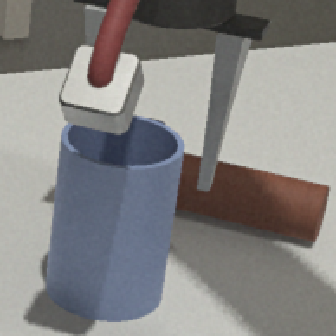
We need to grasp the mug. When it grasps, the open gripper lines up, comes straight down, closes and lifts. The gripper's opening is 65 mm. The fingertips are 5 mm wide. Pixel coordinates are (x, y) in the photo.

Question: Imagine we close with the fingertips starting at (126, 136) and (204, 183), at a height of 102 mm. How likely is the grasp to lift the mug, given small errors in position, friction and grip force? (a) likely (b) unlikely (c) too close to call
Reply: c
